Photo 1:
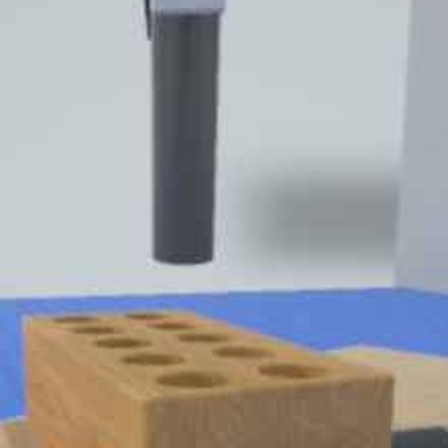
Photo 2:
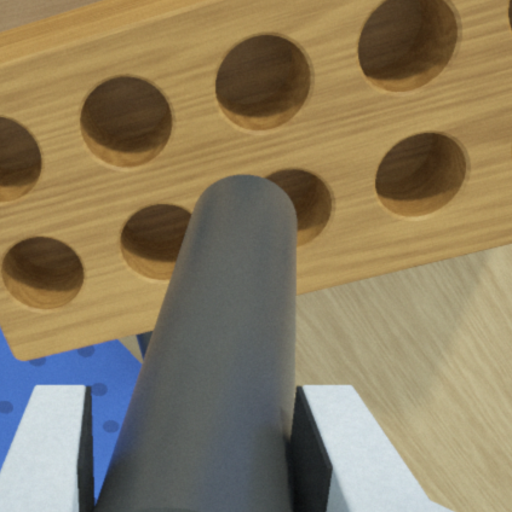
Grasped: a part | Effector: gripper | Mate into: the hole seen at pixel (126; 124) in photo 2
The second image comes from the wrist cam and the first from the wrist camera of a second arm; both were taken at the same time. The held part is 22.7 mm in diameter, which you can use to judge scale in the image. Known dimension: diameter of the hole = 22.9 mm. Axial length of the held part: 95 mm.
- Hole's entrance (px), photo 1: (155, 358)
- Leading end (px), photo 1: (183, 257)
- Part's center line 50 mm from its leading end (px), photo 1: (184, 113)
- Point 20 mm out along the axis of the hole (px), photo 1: (154, 299)
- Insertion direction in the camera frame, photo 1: [-0.01, 0.98, 0.20]
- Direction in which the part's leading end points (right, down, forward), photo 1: [-0.03, 0.92, 0.39]
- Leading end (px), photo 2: (243, 224)
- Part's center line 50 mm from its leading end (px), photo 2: (222, 350)
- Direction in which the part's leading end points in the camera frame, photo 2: [0.20, -0.48, 0.85]
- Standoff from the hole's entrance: 32 mm
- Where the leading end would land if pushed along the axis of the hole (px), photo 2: (227, 171)
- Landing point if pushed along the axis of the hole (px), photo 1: (182, 345)
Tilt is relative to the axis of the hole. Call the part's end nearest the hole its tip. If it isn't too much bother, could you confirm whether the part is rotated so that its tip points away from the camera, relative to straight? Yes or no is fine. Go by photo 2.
Yes
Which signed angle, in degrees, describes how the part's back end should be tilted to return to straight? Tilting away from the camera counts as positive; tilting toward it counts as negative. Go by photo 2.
+3°
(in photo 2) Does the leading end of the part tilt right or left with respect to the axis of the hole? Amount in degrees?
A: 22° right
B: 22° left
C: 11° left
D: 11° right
D
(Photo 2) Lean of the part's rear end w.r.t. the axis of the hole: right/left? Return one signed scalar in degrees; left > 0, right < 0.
11
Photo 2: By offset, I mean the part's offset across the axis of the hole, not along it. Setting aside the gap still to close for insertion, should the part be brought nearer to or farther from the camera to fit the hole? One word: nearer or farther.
nearer
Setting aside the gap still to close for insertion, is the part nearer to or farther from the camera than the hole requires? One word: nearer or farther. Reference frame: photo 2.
farther
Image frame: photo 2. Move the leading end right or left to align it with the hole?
Left
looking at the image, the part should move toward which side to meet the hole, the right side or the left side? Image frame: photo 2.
the left side
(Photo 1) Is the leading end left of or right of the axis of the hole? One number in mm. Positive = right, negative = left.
10
